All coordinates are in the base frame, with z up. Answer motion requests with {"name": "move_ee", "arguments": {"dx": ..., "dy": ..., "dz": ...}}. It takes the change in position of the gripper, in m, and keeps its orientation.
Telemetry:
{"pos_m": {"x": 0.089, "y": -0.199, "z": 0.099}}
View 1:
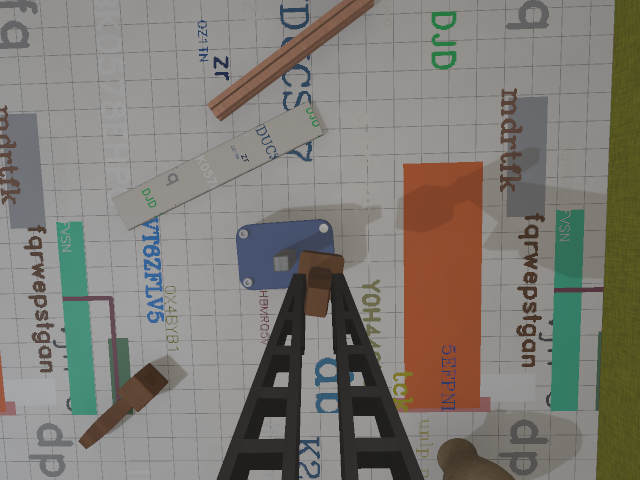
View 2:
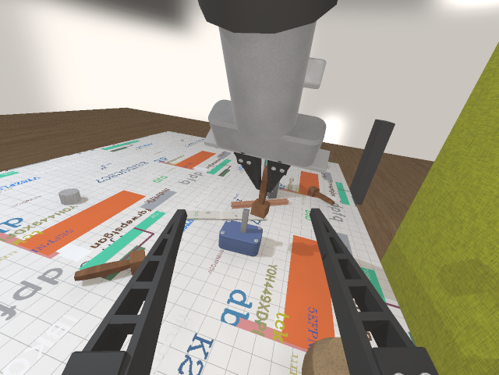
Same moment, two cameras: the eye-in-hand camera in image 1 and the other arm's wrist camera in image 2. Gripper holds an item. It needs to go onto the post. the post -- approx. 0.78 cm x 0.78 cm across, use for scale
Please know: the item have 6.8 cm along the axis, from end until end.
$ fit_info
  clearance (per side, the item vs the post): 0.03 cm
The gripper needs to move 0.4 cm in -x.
{"name": "move_ee", "arguments": {"dx": -0.004, "dy": 0.000, "dz": 0.000}}
